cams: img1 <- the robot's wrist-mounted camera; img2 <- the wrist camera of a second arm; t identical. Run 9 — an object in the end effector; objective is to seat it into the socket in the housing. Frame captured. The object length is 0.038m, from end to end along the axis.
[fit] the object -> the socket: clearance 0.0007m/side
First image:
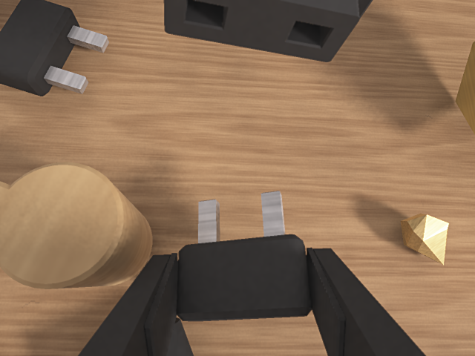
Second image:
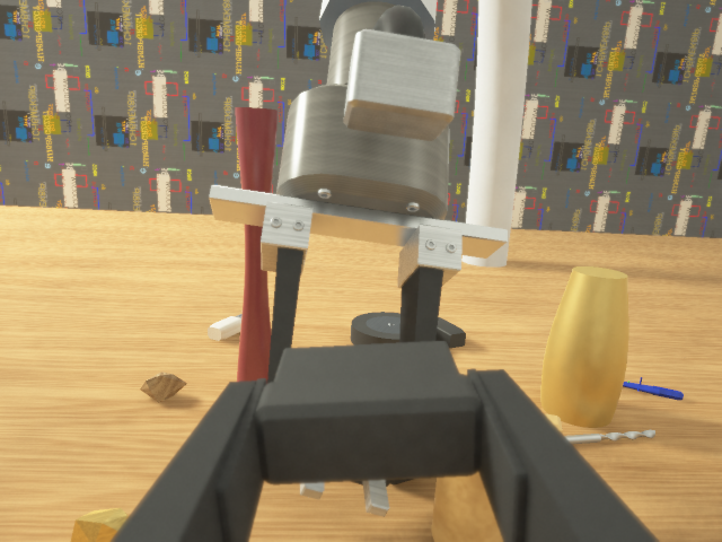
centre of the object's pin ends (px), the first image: (239, 197)
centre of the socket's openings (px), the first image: (258, 25)
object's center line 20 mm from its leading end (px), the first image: (241, 255)
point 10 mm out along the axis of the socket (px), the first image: (256, 65)
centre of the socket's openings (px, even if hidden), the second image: (366, 371)
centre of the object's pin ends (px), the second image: (345, 502)
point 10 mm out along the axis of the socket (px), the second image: (365, 353)
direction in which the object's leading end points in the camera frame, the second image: [0.08, 0.38, -0.92]
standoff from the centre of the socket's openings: 21 mm
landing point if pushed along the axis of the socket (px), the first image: (242, 142)
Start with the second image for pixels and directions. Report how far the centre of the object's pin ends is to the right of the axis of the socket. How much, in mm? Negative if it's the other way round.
-6
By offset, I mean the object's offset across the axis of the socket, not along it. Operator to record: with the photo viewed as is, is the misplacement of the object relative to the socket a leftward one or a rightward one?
Leftward
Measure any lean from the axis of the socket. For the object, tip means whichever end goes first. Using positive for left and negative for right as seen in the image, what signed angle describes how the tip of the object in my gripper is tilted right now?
-4°
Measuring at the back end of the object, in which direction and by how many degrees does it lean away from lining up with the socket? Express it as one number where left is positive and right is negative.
+4°
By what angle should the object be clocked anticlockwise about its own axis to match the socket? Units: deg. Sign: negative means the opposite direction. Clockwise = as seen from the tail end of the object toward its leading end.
-26
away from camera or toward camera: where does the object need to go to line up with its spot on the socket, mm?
toward camera, 55 mm
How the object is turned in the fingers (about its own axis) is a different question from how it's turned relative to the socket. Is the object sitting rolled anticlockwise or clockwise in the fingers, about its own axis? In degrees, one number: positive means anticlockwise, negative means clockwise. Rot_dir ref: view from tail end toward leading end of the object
14
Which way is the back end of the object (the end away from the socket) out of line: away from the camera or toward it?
Toward it
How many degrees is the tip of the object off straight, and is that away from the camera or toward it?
6°, away from the camera
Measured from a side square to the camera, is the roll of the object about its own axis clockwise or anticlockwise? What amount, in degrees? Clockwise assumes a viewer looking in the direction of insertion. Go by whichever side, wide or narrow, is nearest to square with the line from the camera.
26 deg anticlockwise
